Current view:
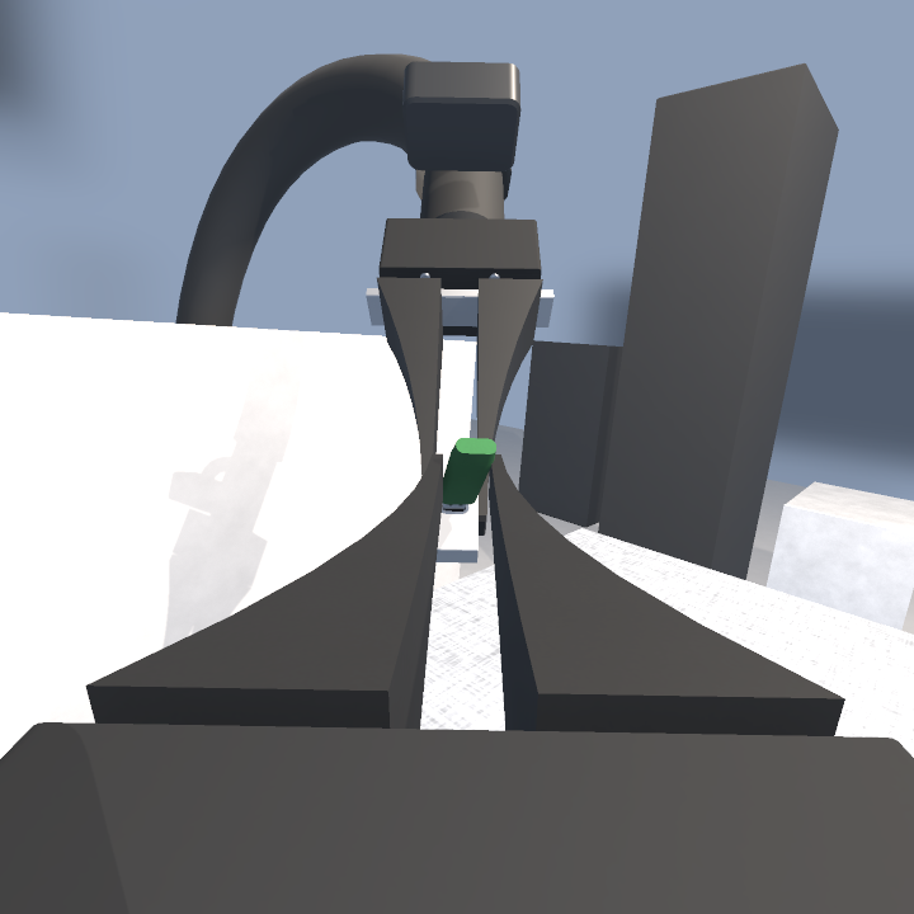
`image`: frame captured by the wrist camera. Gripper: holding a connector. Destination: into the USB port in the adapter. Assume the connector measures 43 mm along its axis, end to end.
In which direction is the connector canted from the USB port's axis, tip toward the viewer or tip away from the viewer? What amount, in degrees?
toward, 2.1 deg
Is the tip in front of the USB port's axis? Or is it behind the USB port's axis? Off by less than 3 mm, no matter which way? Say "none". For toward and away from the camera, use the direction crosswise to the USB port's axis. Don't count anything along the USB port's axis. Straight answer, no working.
none
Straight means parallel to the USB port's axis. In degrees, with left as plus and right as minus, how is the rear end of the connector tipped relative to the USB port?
-9.7°
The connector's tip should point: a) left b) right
b
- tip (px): (454, 505)
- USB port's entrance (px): (454, 507)
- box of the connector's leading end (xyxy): [442, 502, 465, 508]
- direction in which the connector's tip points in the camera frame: [-0.17, 0.48, 0.86]
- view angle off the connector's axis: 25.7 deg
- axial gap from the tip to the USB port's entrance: 6.0 mm
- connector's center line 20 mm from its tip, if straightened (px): (453, 482)
